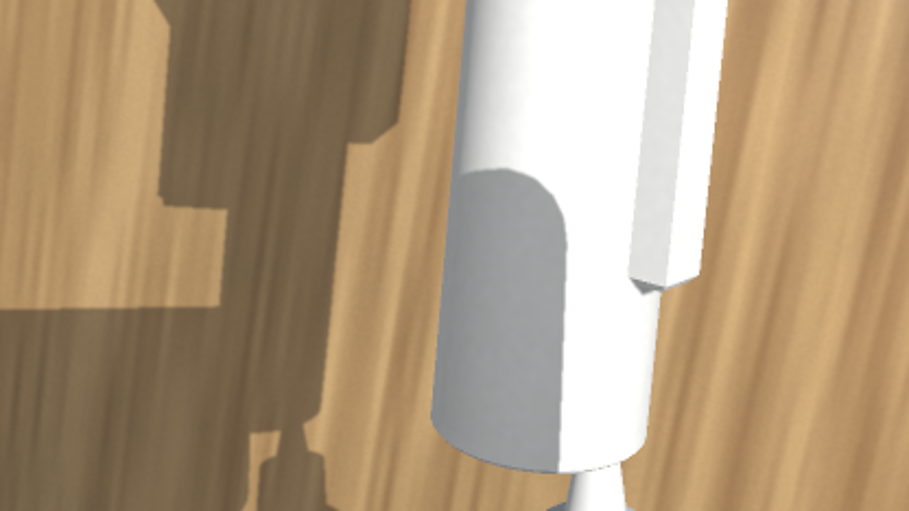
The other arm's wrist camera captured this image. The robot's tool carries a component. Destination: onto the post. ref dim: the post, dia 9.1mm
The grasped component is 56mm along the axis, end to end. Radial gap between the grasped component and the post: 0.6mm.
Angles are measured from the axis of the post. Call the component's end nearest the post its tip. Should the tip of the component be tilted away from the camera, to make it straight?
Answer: Yes
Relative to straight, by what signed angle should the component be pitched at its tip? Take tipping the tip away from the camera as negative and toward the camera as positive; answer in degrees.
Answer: -2°
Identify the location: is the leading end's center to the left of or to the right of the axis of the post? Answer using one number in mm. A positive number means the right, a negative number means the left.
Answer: -3.9
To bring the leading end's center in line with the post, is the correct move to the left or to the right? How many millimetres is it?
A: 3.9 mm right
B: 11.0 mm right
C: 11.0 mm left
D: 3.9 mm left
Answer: A
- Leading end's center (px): (538, 424)
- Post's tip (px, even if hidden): (598, 450)
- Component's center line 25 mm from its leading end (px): (573, 41)
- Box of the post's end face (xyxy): [577, 440, 618, 461]
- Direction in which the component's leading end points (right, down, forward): [-0.09, 0.99, 0.07]
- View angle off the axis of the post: 63°
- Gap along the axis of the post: 1.5 mm
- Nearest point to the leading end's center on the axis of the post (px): (598, 428)
